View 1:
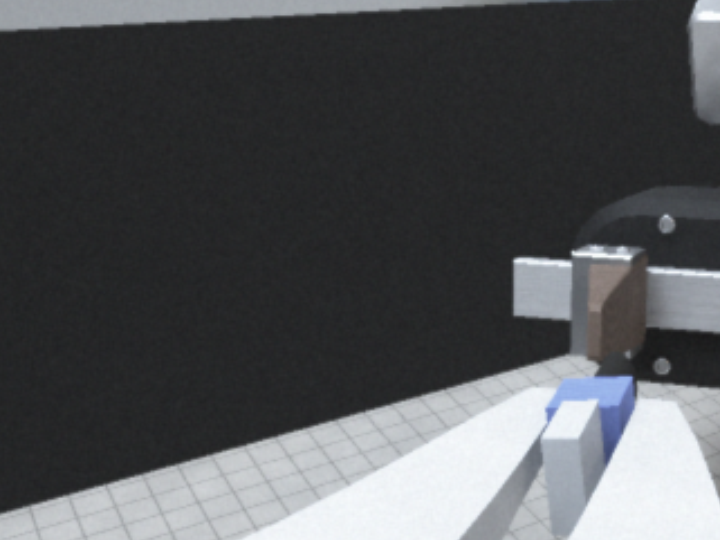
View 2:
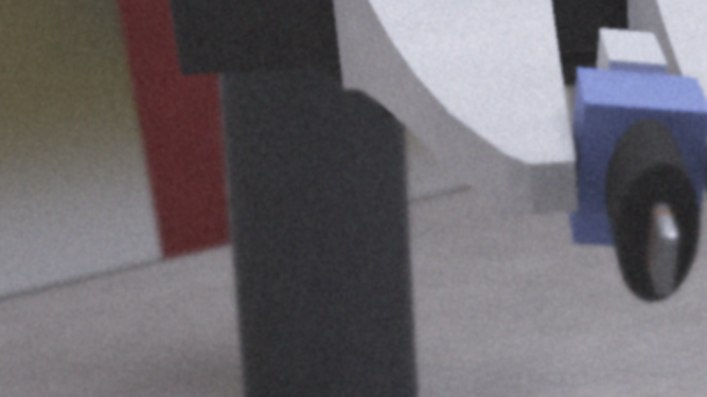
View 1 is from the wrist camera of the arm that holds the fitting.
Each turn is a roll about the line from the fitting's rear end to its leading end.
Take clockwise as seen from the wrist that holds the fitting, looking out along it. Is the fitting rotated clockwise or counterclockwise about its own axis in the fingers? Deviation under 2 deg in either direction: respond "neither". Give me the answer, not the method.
counterclockwise

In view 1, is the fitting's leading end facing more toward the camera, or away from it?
away
